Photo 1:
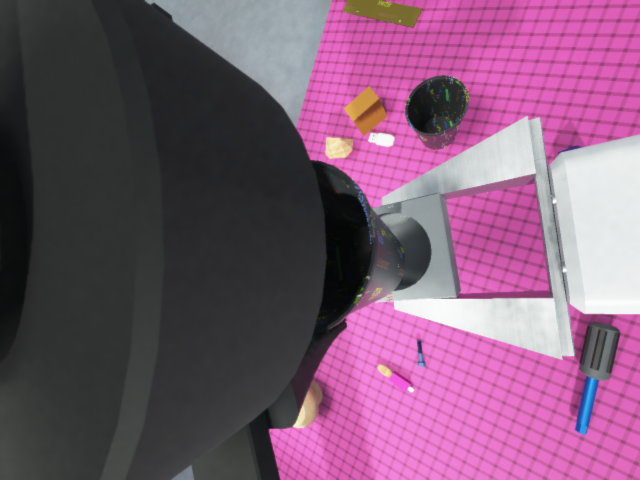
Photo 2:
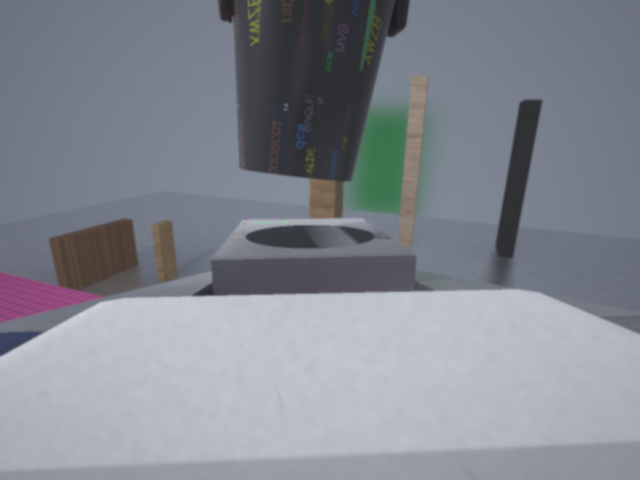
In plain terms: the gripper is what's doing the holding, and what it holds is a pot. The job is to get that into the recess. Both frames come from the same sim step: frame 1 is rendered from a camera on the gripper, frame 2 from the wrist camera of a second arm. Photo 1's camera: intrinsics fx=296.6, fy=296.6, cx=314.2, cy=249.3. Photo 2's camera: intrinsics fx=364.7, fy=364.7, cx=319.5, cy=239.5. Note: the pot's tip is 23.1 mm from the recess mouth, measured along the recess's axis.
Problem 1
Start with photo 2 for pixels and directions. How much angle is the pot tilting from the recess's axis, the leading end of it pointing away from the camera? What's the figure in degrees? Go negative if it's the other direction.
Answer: 1
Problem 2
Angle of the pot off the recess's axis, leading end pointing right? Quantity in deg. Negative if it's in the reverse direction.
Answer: -6
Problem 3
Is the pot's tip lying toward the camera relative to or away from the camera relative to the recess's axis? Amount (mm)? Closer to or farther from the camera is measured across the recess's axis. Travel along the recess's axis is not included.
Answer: away, 8 mm
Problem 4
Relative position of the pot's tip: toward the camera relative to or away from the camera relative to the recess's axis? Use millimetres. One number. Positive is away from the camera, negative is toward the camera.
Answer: 8
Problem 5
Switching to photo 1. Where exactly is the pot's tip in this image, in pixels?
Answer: [366, 262]
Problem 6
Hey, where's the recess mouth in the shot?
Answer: [389, 251]
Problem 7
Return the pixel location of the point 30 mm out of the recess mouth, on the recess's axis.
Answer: [374, 252]
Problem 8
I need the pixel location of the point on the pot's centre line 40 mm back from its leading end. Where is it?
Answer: [336, 256]
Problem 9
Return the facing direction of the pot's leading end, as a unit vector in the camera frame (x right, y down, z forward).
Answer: [0.50, 0.11, 0.86]
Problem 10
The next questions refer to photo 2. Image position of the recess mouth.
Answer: [310, 234]
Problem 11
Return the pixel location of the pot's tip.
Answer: [296, 174]
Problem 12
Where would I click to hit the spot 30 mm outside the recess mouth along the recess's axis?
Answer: [310, 156]
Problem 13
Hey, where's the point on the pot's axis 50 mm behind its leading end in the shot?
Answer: [309, 39]
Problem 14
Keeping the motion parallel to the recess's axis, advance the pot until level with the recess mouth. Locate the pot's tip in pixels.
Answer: [297, 231]
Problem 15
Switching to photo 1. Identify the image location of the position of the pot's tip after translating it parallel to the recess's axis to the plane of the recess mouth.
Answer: [379, 261]
